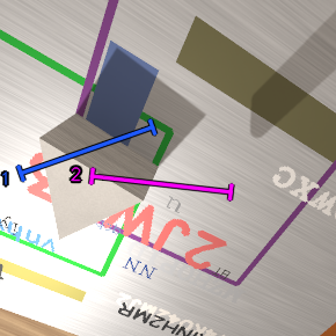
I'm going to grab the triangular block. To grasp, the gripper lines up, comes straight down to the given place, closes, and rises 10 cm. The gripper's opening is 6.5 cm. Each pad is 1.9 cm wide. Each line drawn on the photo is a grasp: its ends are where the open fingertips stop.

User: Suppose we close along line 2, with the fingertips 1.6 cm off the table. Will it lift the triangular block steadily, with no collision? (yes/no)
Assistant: no
